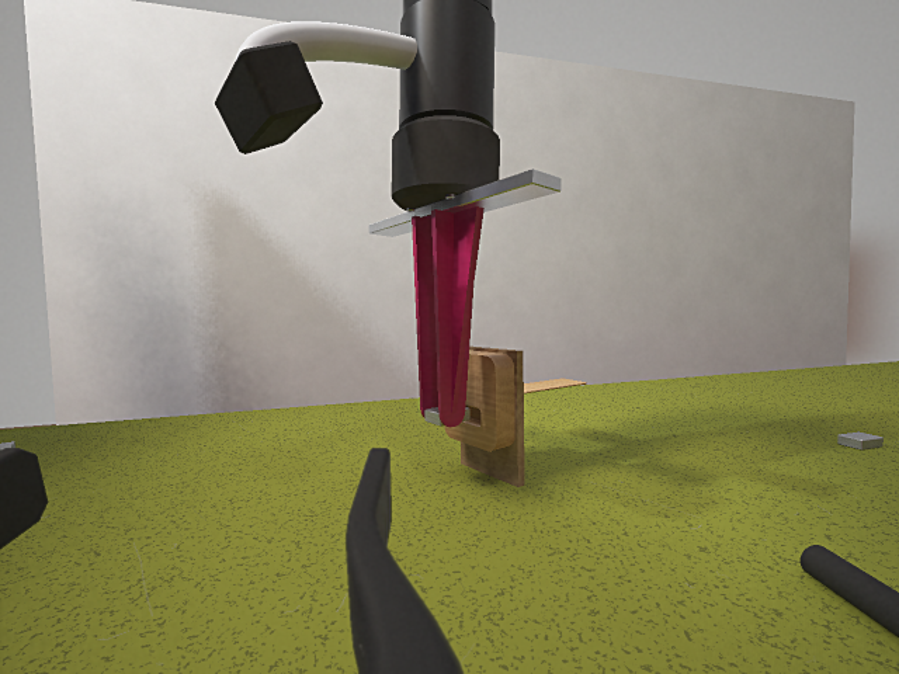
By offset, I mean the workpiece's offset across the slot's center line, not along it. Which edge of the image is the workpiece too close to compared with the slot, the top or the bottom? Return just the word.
top

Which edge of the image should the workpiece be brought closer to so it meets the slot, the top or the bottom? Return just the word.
bottom
